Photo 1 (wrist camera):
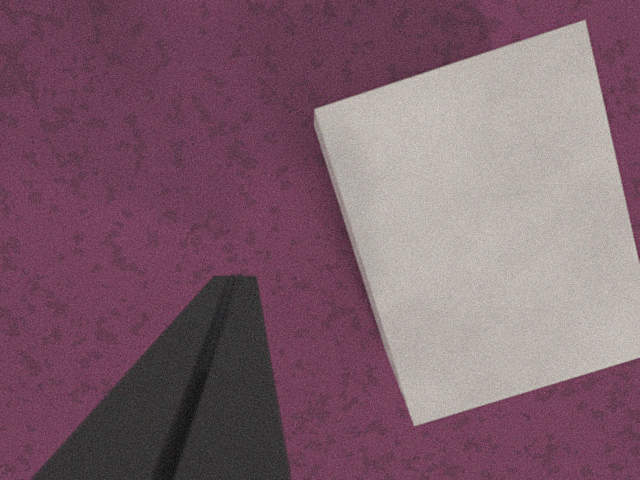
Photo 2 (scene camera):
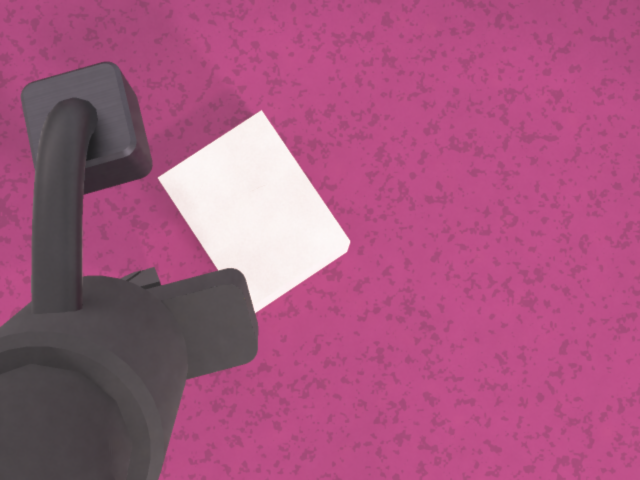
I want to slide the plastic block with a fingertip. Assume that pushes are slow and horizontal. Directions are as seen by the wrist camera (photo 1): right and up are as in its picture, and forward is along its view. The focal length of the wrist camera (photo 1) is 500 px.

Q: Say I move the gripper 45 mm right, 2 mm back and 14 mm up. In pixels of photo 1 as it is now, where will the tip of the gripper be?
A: (412, 244)

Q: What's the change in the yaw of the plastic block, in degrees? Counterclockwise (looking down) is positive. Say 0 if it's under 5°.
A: 0

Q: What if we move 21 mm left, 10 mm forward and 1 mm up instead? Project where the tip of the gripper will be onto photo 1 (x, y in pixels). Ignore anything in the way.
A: (169, 292)

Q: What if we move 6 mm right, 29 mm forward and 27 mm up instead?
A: (273, 204)
